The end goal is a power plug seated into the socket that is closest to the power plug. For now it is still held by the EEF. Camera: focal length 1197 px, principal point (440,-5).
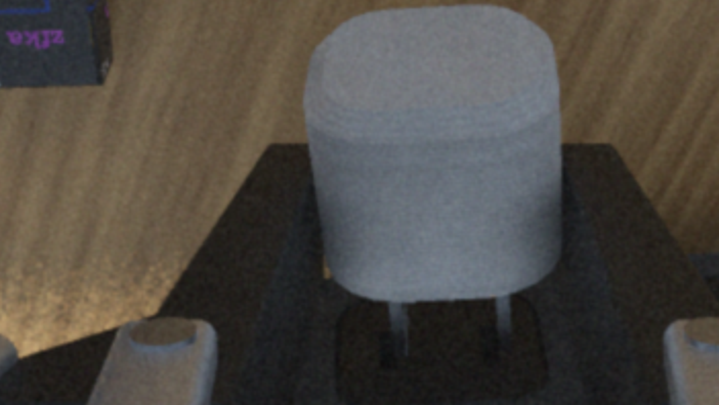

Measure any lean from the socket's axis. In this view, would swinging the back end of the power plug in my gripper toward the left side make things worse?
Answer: Yes
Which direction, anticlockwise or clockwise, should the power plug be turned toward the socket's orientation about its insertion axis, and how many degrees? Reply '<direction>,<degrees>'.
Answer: anticlockwise,4
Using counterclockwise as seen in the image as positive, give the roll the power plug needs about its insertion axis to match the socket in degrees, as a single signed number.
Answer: 4
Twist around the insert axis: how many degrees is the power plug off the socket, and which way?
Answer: 4°, clockwise
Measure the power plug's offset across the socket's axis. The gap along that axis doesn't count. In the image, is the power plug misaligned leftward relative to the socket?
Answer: No
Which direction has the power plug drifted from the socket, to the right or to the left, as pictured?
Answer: It has drifted to the right.
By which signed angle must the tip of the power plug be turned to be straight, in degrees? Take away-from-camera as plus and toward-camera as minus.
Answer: -5°
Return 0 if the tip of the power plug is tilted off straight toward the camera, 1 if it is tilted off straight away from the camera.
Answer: 1
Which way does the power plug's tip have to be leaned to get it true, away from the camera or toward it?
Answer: Toward
